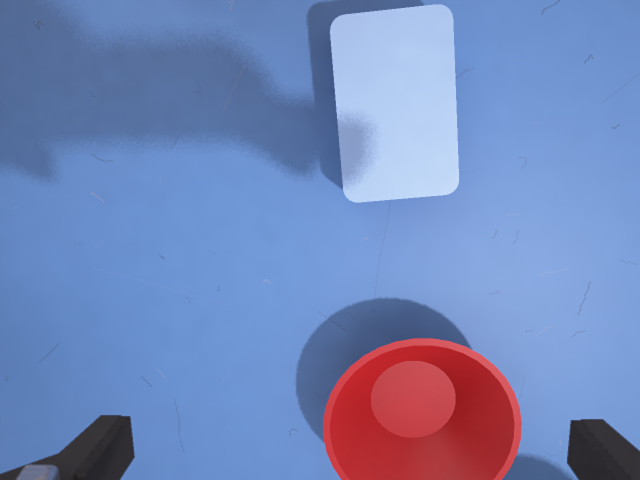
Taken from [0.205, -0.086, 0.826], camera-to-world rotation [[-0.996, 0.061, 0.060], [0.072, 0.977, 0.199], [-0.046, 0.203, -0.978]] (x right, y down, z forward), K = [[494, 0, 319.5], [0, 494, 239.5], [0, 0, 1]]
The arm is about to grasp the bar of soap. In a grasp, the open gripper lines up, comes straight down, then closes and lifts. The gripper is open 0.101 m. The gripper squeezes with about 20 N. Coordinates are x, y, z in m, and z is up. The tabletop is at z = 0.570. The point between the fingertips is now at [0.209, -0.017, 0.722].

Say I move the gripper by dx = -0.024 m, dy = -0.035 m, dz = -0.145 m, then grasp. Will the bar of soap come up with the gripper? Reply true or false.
false

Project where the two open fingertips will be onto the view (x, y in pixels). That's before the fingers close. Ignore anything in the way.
[288, 204] and [490, 201]

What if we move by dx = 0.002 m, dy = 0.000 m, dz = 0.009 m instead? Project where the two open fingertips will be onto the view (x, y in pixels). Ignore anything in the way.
[108, 460] and [576, 466]

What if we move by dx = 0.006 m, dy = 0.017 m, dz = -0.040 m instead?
[175, 409] and [490, 412]

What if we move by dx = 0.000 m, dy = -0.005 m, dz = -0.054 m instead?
[196, 329] and [496, 329]

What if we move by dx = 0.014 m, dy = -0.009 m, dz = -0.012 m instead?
[95, 379] and [489, 381]
